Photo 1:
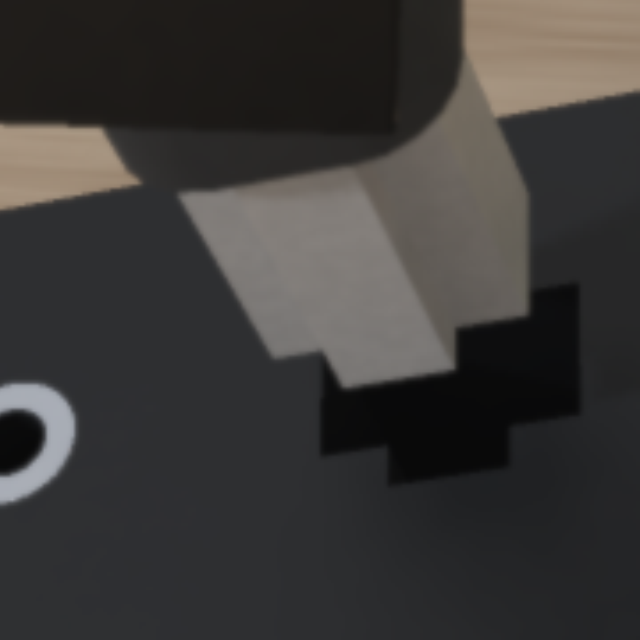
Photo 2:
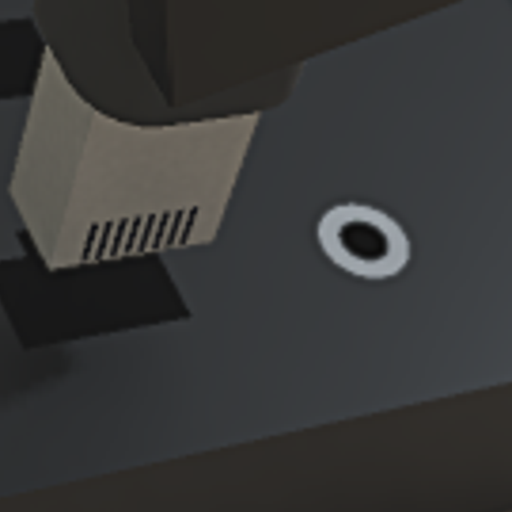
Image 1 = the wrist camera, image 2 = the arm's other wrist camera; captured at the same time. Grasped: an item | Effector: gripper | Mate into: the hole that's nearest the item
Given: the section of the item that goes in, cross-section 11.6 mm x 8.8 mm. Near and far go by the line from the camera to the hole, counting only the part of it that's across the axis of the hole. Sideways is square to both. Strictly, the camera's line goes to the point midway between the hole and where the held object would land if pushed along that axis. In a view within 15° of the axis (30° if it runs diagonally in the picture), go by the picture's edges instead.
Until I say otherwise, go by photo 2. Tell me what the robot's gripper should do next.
It's lined up and straight, so guide it straight in.
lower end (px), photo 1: [402, 278]
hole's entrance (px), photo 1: [449, 369]
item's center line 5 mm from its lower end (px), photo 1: [367, 210]
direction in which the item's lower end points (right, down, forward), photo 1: [0.29, 0.45, 0.85]
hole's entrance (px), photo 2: [87, 291]
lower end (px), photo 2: [111, 219]
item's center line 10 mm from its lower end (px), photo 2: [145, 108]
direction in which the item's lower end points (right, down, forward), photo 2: [-0.32, 0.56, 0.76]
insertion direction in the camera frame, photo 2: [-0.31, 0.56, 0.77]
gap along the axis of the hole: 7 mm
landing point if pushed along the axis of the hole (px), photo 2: [88, 290]
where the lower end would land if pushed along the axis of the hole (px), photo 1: [447, 369]
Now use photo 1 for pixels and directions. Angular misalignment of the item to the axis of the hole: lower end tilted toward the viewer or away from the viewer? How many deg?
0 degrees
